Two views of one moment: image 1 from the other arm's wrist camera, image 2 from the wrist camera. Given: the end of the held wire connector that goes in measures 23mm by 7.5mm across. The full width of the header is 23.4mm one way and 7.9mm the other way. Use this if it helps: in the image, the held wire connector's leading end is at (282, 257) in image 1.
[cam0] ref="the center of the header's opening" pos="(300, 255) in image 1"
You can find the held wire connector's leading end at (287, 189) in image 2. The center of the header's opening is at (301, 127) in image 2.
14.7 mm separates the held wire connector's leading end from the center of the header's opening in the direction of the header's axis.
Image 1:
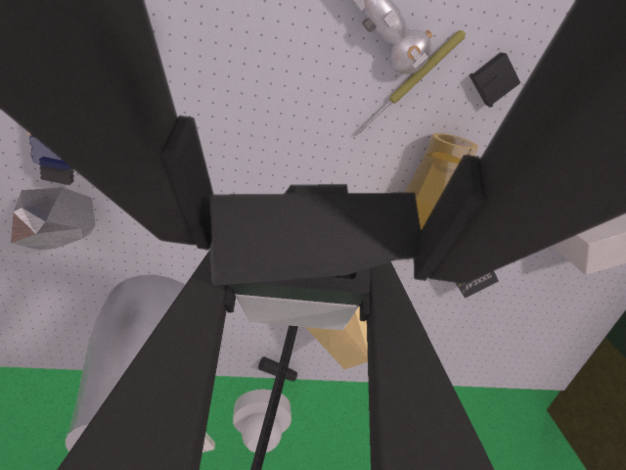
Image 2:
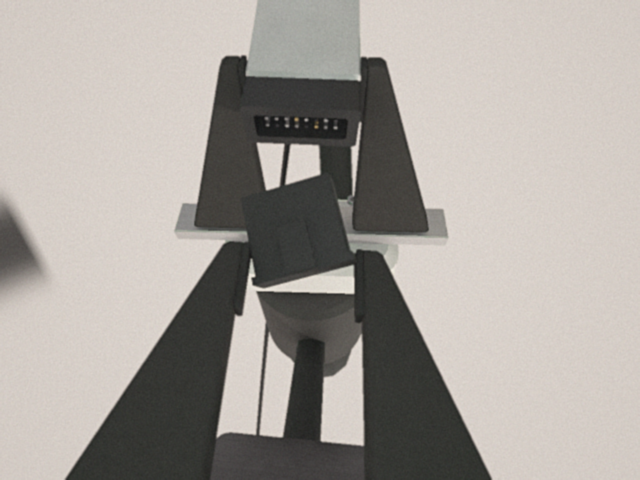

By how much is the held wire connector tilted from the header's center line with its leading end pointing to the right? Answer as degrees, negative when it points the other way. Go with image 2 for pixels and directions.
-16
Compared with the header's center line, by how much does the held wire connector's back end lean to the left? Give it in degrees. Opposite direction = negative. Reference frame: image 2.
-16
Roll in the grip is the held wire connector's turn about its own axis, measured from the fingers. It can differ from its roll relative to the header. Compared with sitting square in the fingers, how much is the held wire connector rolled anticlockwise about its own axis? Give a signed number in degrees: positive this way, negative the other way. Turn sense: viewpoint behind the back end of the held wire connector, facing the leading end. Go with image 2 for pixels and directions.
15
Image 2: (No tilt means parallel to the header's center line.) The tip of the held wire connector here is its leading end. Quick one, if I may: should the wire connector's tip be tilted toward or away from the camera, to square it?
Away
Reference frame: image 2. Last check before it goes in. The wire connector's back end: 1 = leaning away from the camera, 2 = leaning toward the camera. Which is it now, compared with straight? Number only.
1
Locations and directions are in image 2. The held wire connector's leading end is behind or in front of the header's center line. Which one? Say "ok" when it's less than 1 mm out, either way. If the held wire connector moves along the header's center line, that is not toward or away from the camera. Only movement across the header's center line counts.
Behind
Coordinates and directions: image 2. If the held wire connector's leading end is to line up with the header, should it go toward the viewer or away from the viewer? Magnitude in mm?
Toward, 6.4 mm
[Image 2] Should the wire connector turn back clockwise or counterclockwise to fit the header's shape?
clockwise
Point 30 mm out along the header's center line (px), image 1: (305, 177)
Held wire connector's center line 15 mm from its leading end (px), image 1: (307, 239)
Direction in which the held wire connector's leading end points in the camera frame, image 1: [-0.30, 0.21, 0.93]
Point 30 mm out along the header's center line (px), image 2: (293, 234)
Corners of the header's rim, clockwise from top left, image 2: (252, 115), (348, 118), (346, 139), (257, 136)
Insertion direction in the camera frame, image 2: [0.04, -0.91, 0.42]
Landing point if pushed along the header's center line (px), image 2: (291, 143)
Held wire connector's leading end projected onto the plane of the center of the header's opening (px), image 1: (283, 283)
